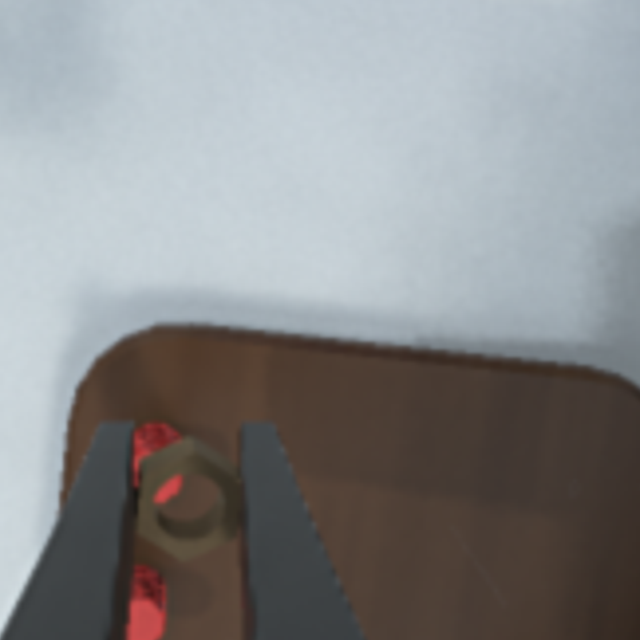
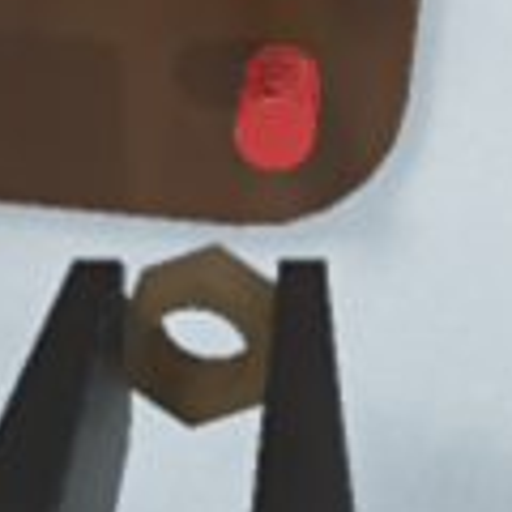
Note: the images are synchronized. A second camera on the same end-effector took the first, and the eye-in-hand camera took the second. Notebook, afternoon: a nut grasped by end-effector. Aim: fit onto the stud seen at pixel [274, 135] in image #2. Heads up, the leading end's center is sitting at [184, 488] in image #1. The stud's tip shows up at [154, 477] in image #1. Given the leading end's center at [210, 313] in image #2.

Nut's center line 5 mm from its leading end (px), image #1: [189, 507]
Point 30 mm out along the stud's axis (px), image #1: [146, 594]
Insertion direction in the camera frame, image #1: [0.00, -0.24, 0.97]
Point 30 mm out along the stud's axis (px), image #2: [244, 368]
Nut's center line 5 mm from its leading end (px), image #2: [196, 355]
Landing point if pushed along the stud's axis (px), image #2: [229, 194]
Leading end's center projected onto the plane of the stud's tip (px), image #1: [186, 433]

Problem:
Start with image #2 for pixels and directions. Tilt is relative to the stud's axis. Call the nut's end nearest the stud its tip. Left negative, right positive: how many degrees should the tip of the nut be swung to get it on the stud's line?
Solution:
-5°

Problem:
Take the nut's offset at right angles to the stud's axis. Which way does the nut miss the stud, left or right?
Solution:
left

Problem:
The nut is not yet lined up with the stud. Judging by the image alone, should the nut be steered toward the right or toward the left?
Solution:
Toward the right

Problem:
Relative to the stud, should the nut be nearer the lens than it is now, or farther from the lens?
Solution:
Nearer

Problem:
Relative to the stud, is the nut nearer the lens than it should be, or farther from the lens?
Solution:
Farther

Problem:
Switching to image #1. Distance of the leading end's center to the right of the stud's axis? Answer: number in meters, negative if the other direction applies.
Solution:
0.003
